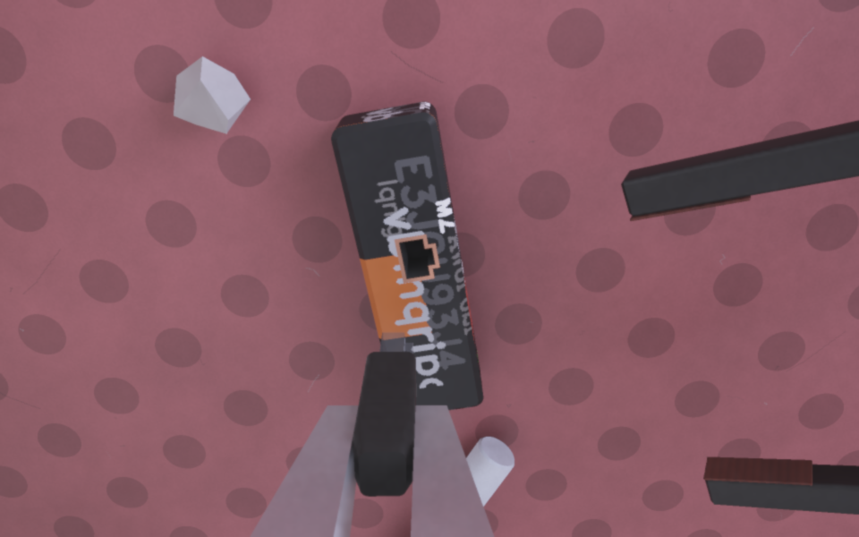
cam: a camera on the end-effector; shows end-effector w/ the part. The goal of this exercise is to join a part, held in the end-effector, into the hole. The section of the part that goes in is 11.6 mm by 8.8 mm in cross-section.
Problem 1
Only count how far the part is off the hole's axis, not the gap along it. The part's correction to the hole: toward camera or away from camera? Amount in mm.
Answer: Toward camera, 24 mm.
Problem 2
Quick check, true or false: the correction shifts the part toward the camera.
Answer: True
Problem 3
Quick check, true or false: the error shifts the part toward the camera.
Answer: False
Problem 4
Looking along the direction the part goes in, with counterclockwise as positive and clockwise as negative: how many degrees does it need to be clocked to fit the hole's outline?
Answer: 10°
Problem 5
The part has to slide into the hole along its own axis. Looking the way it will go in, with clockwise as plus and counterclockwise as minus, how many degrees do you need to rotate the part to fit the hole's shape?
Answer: -10°
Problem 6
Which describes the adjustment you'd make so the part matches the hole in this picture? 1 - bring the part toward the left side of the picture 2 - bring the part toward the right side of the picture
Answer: 2
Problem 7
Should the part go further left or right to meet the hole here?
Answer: right
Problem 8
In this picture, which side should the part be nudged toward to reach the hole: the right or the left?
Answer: It should be nudged toward the right.
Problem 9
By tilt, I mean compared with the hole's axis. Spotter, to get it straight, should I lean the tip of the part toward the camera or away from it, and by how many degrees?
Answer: Toward the camera, 5°
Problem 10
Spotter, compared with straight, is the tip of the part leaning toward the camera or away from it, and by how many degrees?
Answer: Away from the camera, 5°
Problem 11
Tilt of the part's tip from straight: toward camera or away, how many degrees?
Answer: Away, 5°
